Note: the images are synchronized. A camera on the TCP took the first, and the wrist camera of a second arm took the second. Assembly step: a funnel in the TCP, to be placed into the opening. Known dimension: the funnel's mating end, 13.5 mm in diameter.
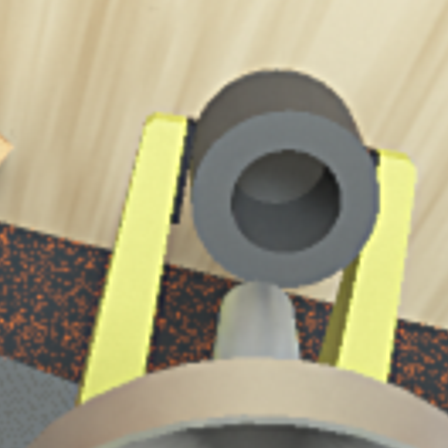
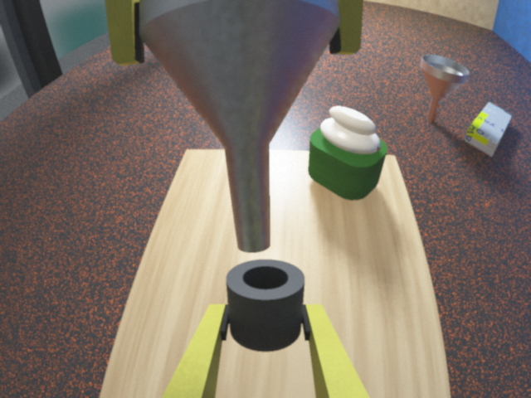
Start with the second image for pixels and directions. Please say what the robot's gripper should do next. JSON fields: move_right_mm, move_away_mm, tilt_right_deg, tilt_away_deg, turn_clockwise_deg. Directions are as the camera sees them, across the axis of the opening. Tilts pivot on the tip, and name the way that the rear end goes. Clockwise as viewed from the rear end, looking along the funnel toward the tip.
{"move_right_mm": 3.9, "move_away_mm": 11.2, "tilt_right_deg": 3, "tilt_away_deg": 1, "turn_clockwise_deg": 0}
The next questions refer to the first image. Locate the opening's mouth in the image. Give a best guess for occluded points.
(286, 202)
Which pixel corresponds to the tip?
(256, 313)
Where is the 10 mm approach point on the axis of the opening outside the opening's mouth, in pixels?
(291, 225)
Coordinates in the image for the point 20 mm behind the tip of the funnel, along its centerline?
(256, 380)
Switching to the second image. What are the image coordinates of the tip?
(254, 245)
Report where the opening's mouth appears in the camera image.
(265, 277)
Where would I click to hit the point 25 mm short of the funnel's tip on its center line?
(248, 169)
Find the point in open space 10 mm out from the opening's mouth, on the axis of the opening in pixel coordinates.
(265, 254)
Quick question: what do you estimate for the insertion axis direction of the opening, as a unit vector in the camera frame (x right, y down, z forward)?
[0.00, 0.96, 0.28]
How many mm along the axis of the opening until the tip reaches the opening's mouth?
18.8 mm
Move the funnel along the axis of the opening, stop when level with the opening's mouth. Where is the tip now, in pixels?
(254, 293)
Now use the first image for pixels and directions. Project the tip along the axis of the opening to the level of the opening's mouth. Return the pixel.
(250, 262)
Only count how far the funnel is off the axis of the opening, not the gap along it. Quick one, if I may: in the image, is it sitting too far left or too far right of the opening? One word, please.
left
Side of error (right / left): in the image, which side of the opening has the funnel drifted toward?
Left
